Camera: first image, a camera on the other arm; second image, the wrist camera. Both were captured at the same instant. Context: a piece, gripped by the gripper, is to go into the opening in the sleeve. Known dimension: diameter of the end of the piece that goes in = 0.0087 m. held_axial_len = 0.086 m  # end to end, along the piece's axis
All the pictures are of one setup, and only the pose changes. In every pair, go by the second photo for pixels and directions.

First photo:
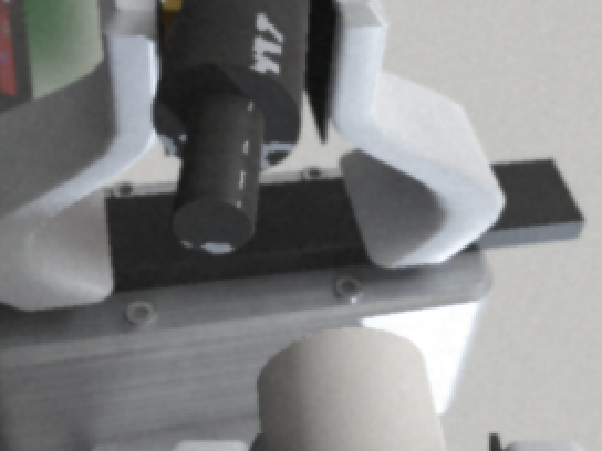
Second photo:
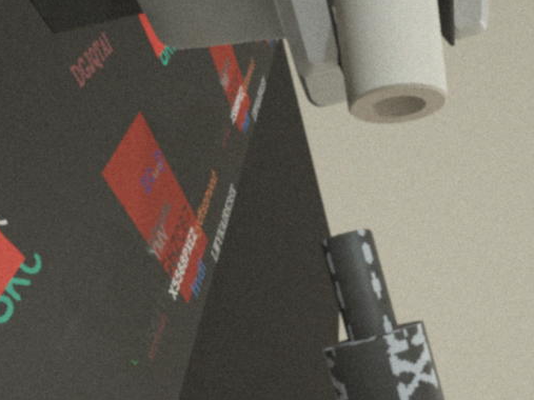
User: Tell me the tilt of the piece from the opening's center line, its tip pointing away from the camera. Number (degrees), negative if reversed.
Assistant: 1.9
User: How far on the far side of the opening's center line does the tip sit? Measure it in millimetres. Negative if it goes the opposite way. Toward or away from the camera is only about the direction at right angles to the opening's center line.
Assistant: 1.0

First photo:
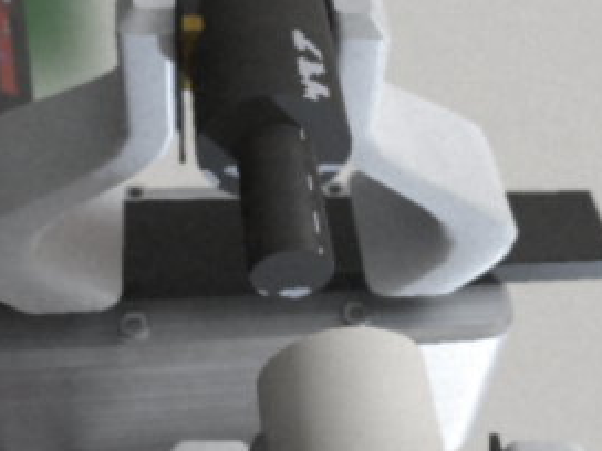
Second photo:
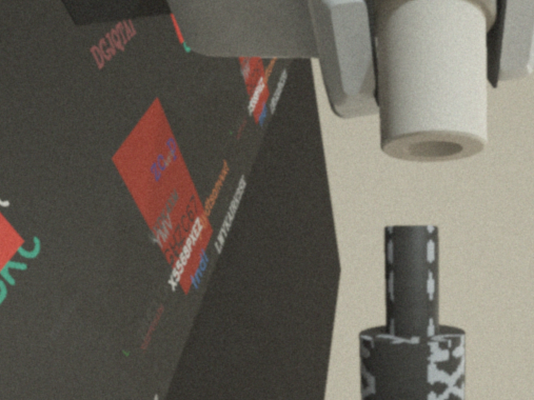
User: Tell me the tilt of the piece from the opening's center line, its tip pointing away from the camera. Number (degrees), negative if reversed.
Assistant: -3.6
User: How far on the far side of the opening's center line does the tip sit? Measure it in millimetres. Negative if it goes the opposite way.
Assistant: 1.4

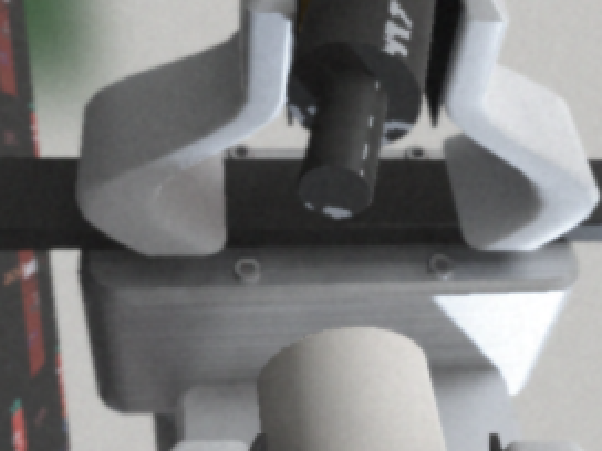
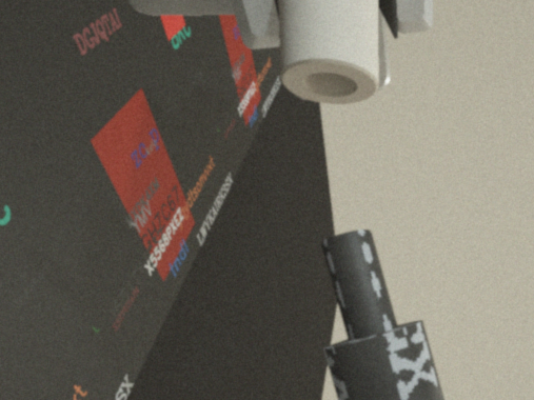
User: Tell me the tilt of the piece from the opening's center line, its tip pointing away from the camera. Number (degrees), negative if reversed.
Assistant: 3.1
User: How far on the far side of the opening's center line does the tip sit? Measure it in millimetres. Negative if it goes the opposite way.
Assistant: -2.0
